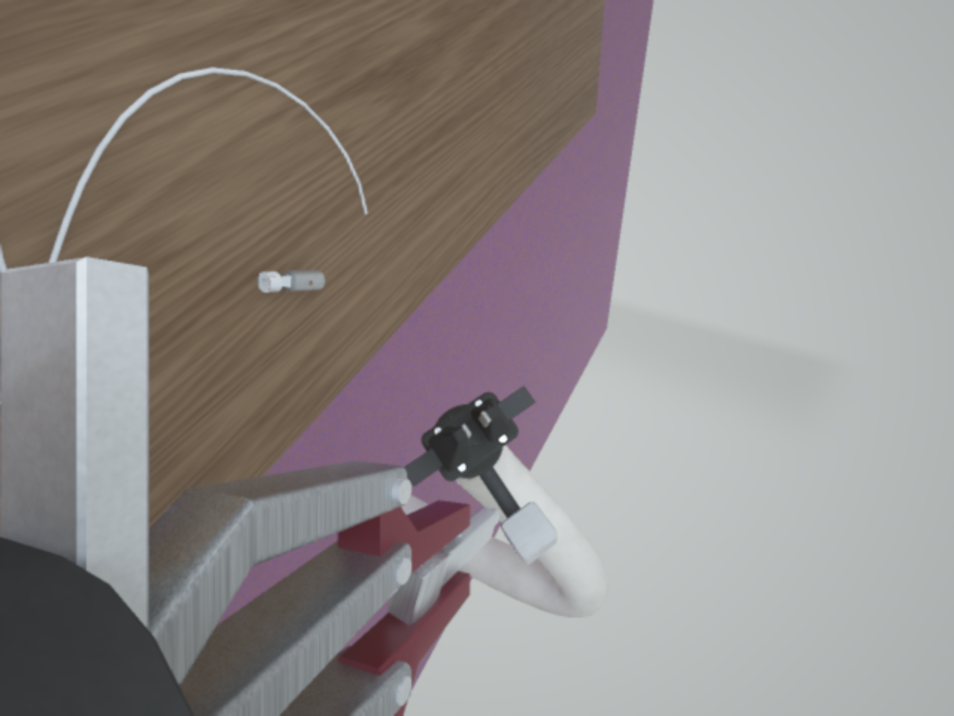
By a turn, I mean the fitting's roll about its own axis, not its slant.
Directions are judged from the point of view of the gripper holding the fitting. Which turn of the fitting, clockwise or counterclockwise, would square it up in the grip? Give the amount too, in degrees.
18.2° counterclockwise

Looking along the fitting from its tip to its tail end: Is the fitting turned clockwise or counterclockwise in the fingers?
counterclockwise

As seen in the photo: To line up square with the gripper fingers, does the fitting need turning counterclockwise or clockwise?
counterclockwise

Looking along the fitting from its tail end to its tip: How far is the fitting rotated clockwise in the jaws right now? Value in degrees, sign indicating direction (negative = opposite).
+18.2
